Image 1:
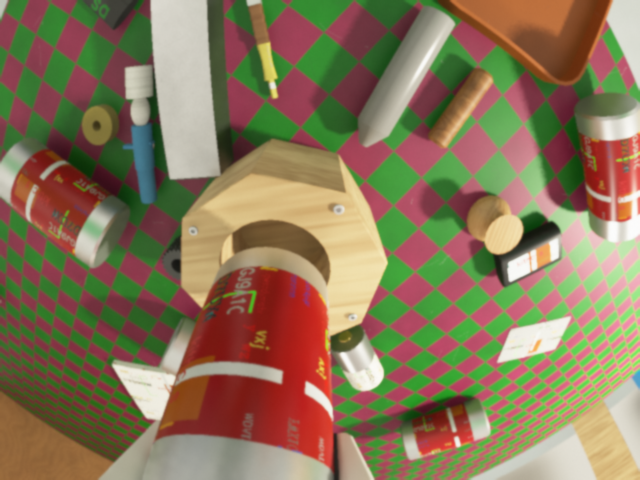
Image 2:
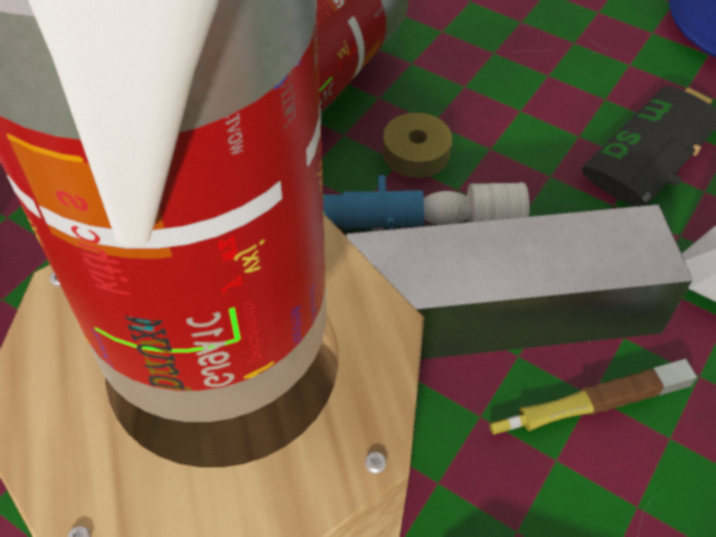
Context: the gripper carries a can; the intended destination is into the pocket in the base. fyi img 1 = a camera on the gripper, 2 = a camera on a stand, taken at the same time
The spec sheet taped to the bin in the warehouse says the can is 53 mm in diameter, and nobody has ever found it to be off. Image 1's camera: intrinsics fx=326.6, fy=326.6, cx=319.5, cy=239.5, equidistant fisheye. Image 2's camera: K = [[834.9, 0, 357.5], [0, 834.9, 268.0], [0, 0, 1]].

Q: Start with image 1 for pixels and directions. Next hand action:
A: It's lined up and straight, so guide it straight in.
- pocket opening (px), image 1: [274, 270]
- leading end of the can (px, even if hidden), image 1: [270, 293]
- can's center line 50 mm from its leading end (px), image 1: [255, 382]
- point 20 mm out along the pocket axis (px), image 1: [269, 295]
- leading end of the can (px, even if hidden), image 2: [211, 320]
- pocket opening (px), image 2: [223, 358]
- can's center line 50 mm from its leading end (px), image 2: [176, 172]
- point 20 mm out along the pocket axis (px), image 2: [212, 314]
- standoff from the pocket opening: 18.1 mm
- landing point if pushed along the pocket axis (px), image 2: [221, 360]
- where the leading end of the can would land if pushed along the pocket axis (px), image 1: [274, 271]
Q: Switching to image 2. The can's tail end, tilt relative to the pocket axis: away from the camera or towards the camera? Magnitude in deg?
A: towards, 0.1 deg
